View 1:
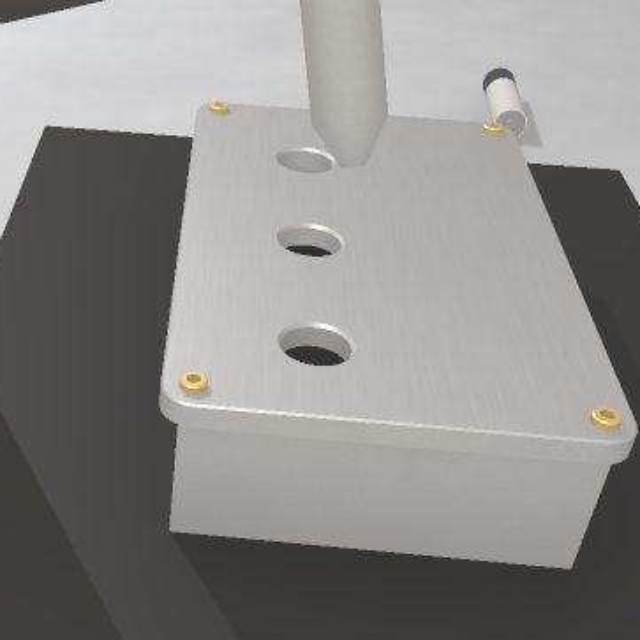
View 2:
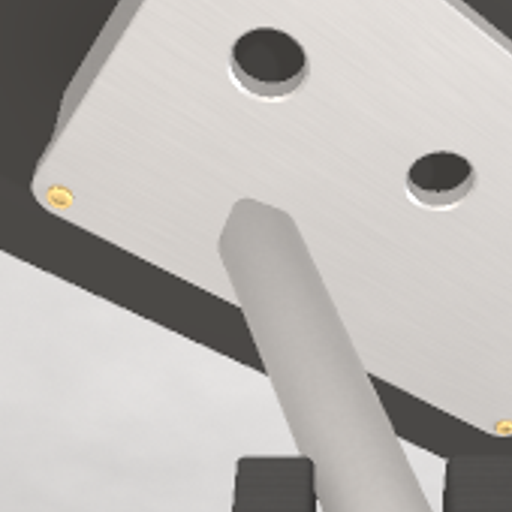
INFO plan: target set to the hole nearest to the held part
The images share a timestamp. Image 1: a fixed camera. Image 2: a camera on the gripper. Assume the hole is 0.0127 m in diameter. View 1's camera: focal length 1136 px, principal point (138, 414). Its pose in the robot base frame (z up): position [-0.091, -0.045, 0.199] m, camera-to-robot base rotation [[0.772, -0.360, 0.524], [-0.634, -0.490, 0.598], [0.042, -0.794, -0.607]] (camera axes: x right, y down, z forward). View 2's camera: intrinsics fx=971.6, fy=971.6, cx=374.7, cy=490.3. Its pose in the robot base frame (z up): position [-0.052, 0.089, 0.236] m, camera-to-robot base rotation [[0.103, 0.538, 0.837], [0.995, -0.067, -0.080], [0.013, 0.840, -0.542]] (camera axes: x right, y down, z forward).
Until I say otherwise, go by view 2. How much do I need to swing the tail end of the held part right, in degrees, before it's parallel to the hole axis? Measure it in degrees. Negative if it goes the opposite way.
-19

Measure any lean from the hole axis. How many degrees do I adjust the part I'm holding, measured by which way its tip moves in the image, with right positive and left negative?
19°

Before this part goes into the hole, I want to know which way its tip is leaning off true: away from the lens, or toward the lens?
Away from the lens

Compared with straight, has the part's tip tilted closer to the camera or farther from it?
Farther from the camera.

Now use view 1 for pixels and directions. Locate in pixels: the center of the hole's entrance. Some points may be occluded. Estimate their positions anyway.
(316, 343)

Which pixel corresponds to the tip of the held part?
(353, 165)

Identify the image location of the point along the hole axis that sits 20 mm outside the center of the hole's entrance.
(332, 245)

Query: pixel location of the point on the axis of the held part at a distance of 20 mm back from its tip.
(342, 34)

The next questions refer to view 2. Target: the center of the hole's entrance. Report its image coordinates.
(268, 66)

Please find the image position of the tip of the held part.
(244, 209)

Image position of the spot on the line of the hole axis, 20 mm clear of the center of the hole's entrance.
(262, 143)

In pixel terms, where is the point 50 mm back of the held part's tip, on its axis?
(358, 469)

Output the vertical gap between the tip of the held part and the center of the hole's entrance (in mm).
35.4 mm

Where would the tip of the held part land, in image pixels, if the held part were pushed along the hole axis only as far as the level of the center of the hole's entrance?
(257, 65)

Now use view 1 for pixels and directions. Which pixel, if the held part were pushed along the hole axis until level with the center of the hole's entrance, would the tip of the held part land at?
(322, 348)

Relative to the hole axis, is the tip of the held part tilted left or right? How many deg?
right, 14°

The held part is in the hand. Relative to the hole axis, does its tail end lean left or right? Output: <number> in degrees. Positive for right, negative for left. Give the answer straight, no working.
-14
